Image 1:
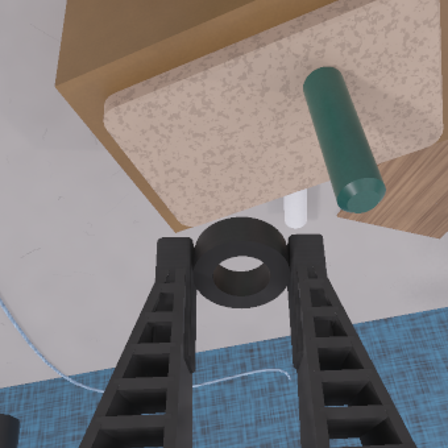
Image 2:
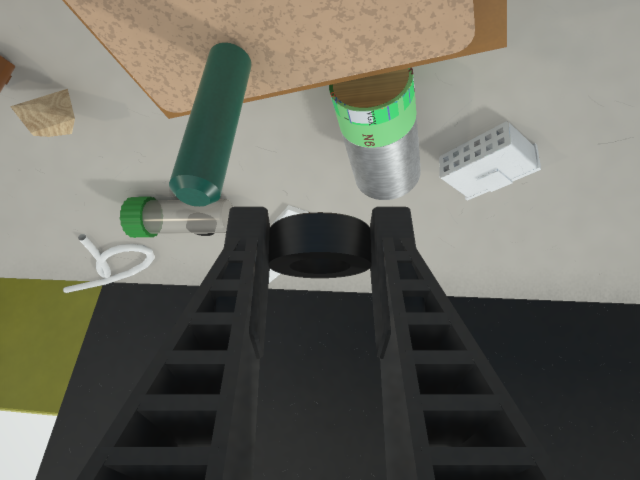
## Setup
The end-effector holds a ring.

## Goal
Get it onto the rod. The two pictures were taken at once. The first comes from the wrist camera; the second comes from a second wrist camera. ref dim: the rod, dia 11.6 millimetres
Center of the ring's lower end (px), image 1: (241, 252)
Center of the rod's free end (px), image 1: (363, 202)
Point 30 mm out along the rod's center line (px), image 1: (402, 314)
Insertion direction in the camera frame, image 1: [-0.15, -0.83, 0.54]
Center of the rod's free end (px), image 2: (193, 197)
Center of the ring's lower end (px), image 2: (319, 230)
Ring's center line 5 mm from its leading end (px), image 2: (319, 253)
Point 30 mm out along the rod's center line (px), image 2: (157, 327)
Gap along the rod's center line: 0.0077 m
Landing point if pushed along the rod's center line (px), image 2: (323, 198)
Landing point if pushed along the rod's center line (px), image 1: (237, 225)
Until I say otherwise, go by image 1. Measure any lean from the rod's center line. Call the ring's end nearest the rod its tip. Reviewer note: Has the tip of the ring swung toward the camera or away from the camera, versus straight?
The tip has swung 11° away from the camera.
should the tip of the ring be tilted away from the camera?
no
